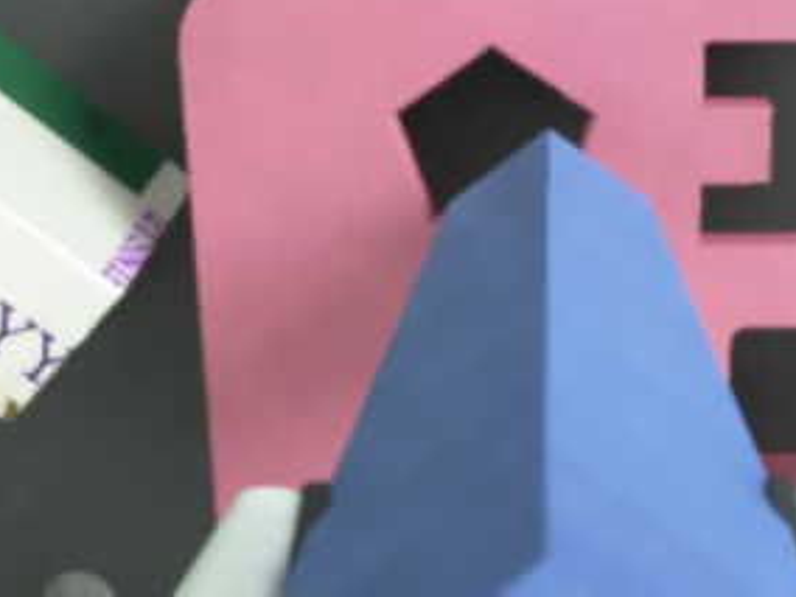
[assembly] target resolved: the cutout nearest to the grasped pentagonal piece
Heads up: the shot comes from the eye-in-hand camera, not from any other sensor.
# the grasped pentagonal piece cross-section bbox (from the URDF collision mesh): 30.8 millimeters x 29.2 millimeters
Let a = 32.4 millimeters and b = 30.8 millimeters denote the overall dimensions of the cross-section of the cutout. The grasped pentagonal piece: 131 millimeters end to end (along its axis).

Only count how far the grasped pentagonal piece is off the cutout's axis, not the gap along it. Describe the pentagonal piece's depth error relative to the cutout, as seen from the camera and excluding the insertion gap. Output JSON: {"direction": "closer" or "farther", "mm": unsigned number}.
{"direction": "farther", "mm": 8.1}
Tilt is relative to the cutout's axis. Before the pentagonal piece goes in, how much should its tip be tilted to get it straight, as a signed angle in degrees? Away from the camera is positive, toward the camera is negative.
-15°
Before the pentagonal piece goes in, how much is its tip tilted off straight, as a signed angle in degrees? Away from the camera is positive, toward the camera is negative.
+15°
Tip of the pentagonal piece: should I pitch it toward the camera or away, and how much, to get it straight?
Toward, 15°
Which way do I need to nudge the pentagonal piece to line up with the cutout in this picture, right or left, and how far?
Left, 9.5 mm
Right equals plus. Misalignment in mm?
9.5 mm
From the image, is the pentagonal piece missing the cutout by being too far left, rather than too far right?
No
